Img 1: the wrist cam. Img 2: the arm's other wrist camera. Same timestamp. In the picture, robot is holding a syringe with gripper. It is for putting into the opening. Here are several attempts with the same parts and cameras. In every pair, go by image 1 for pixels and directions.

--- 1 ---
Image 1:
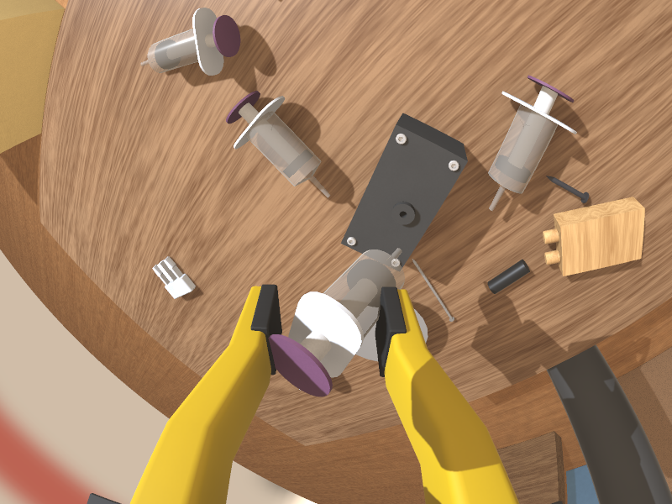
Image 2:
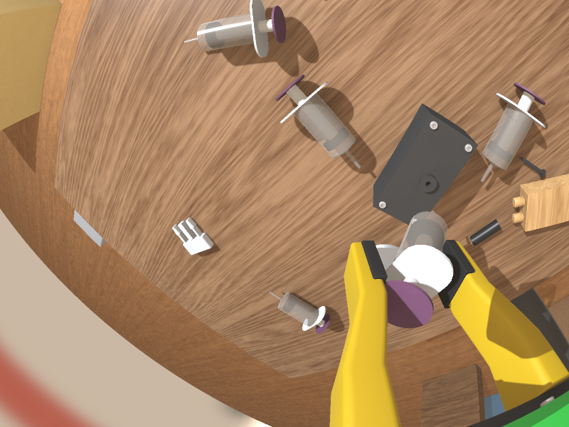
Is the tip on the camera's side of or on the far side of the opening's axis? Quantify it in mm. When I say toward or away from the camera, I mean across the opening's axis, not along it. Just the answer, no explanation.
8 mm to the far side

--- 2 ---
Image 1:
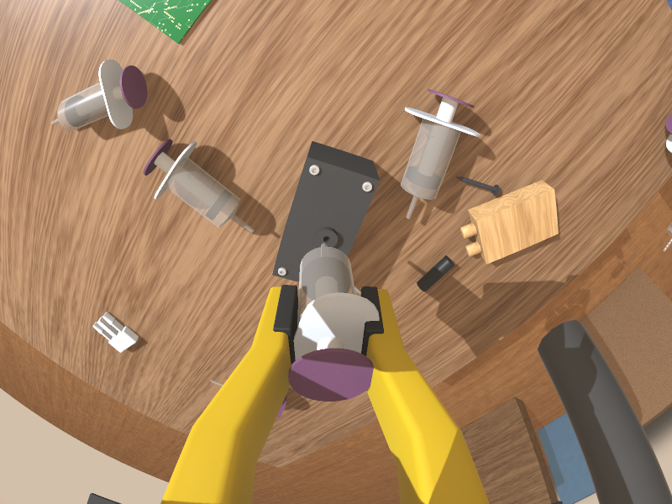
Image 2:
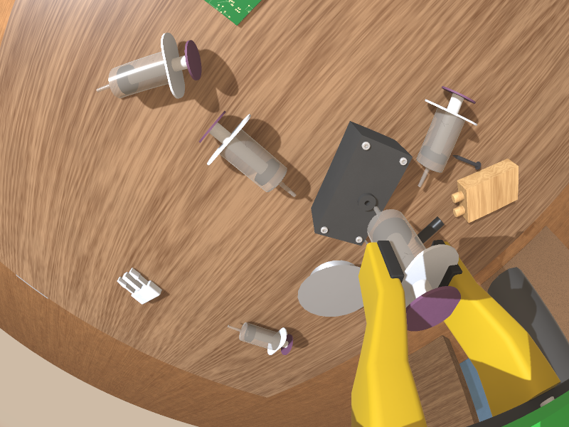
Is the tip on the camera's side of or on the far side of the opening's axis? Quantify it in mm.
8 mm to the camera's side

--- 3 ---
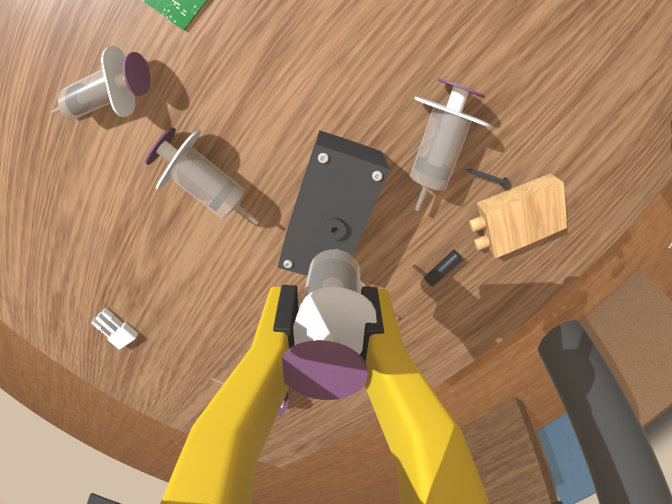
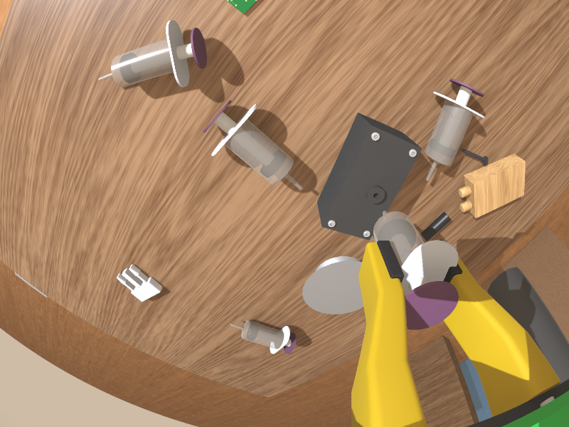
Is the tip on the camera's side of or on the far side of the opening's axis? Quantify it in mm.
2 mm to the far side

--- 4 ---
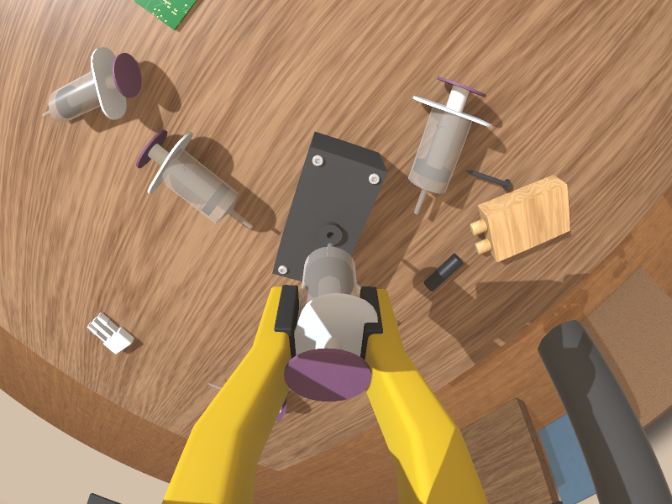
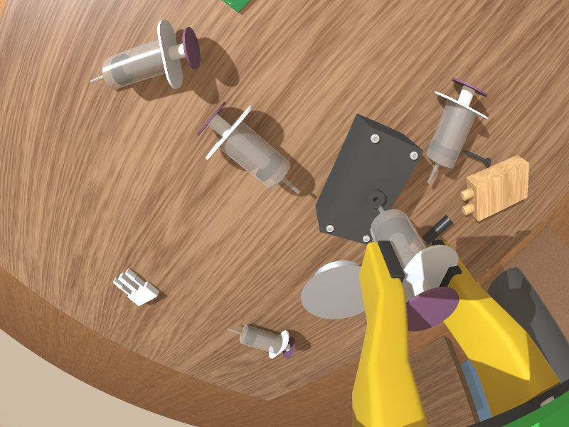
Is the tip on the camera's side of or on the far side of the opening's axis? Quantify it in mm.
0 mm

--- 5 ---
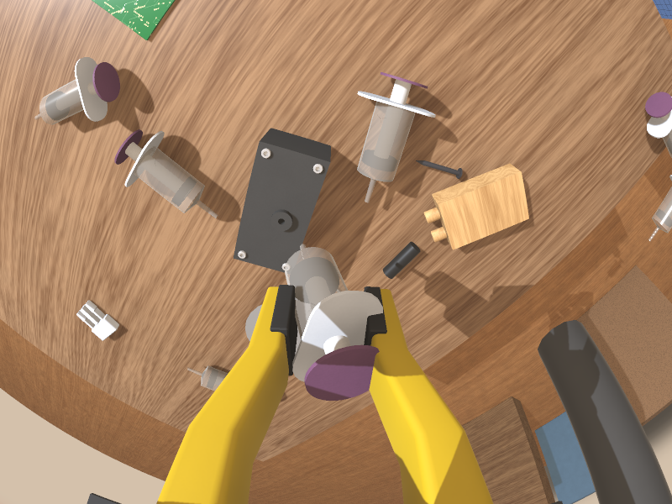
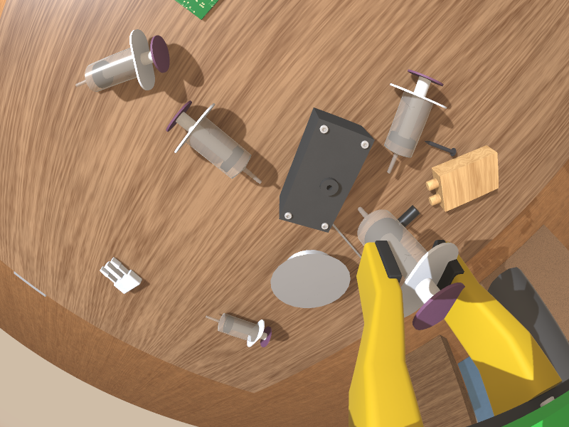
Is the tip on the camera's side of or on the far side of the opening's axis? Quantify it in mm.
5 mm to the camera's side
